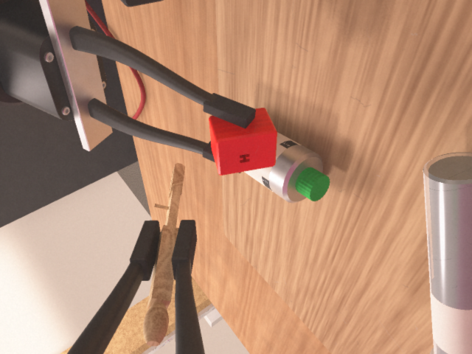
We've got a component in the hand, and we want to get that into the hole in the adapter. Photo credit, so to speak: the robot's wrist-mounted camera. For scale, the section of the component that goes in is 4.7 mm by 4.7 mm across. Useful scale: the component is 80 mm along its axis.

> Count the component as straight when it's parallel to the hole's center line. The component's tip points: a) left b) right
b

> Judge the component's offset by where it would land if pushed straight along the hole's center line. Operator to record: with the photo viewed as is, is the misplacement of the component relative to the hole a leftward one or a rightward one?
Leftward

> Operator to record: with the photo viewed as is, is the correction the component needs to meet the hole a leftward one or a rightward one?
Rightward

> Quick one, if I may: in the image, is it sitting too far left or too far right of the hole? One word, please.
left

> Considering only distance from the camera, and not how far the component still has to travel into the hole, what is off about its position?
It is too close to the camera

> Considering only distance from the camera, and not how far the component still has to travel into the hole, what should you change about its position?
Move it farther from the camera

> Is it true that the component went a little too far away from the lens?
No
